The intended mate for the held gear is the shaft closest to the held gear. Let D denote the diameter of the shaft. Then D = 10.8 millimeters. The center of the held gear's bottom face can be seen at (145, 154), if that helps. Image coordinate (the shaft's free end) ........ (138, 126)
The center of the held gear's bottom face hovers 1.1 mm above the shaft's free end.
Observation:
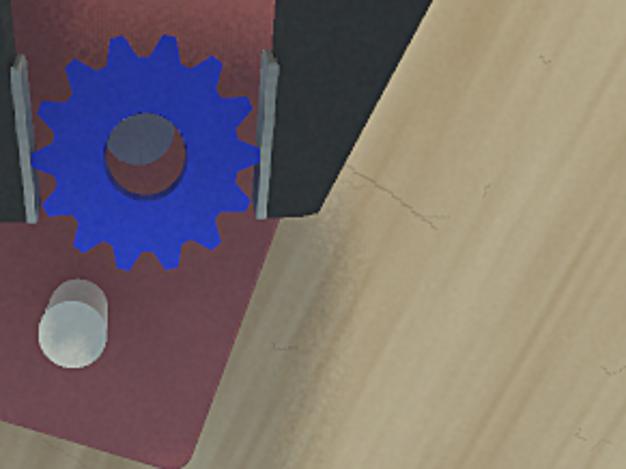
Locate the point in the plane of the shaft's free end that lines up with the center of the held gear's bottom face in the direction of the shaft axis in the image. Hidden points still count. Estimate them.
(145, 154)
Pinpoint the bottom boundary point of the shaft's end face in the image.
(138, 164)
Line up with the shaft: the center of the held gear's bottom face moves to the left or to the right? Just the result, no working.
Left
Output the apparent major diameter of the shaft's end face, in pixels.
77 px
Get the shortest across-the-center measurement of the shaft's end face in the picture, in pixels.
72 px
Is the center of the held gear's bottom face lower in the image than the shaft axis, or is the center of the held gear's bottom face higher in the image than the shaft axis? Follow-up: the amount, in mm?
Lower, 4 mm
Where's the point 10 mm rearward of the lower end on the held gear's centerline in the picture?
(145, 157)
